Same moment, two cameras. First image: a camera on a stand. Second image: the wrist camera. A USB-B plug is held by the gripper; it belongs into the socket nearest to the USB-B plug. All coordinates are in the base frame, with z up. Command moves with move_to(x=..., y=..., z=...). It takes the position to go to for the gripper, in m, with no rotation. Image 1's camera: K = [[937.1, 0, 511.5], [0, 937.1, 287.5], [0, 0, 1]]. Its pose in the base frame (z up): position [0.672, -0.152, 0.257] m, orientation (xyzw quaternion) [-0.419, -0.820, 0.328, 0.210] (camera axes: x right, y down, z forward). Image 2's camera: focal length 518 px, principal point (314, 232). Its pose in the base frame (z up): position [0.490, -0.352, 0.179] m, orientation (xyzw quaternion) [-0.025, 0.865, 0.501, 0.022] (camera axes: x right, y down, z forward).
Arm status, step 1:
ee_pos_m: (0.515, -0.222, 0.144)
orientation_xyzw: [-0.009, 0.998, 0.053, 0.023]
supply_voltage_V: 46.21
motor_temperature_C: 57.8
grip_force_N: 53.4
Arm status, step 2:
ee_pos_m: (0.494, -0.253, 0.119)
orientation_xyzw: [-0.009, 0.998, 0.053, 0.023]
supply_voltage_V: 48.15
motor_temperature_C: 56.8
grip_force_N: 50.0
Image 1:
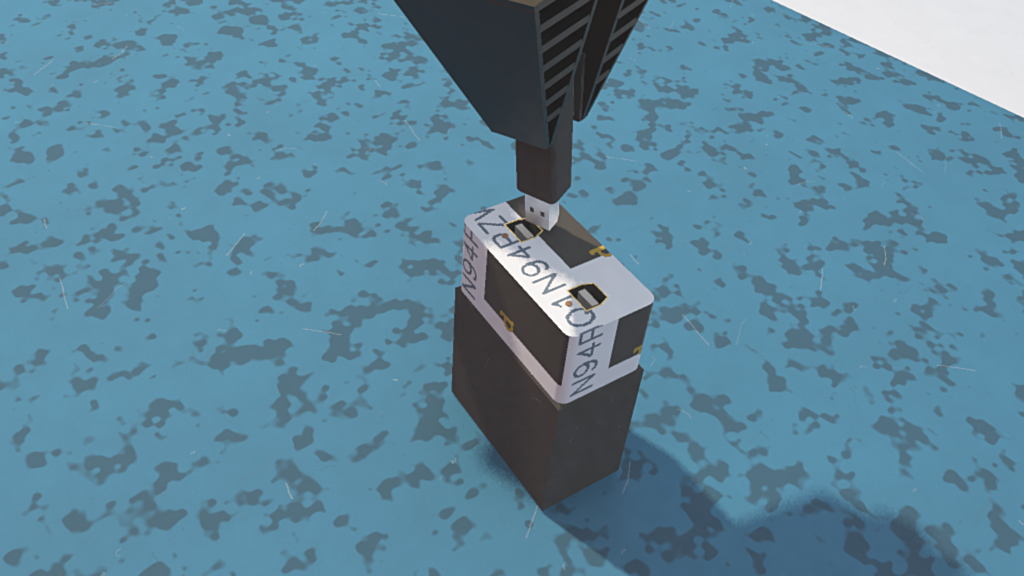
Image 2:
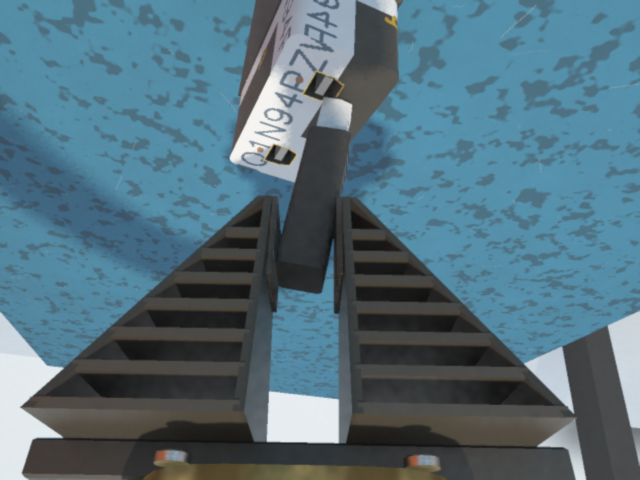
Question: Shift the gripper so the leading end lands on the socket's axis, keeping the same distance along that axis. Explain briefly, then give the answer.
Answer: Now at (0.494, -0.253, 0.119)
Move by (0.004, -0.004, 0.000)
x: 0.494 + 0.004 = 0.498
y: -0.253 - 0.004 = -0.257
z: 0.119 + 0.000 = 0.119
So: move_to(x=0.498, y=-0.257, z=0.119)
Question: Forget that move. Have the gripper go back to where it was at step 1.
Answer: move_to(x=0.515, y=-0.222, z=0.144)
